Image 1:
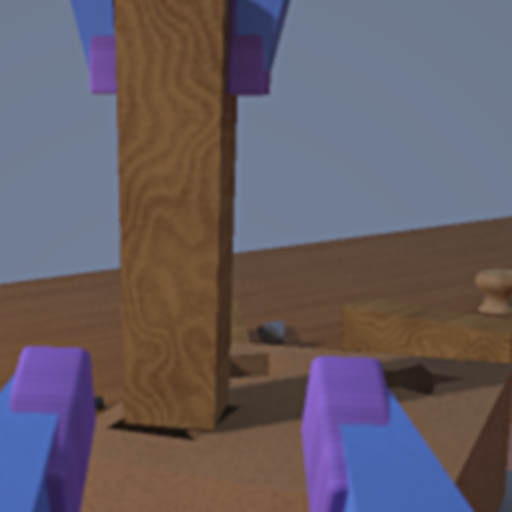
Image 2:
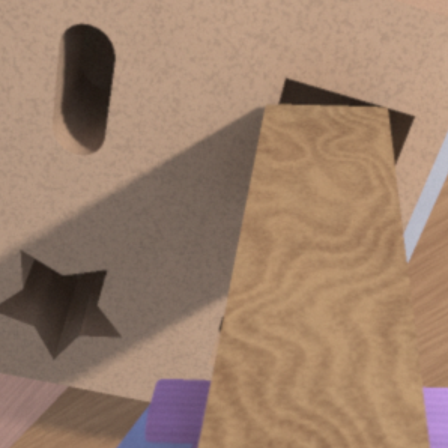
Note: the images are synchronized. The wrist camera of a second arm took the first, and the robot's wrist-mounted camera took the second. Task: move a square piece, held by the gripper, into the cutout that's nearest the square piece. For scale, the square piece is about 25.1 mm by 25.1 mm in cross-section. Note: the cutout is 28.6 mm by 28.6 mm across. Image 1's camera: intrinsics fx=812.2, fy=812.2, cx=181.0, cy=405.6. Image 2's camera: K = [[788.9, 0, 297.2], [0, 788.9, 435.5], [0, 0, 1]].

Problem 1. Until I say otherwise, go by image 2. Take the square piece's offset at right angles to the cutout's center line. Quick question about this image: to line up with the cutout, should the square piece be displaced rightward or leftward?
It should be displaced rightward.

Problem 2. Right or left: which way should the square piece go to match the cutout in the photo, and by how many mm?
Right, 1 mm

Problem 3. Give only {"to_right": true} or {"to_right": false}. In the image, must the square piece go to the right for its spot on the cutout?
{"to_right": true}

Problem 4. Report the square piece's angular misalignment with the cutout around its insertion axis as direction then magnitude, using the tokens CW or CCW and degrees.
CCW 16

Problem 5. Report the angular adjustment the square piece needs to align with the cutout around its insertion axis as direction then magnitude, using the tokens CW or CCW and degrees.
CW 16

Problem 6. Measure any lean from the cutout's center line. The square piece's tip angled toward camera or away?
away

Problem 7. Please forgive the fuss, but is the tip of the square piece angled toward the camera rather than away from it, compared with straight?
No

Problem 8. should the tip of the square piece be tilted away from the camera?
no

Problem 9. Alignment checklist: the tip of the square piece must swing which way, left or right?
left

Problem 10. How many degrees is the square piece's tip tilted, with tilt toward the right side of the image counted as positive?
4°
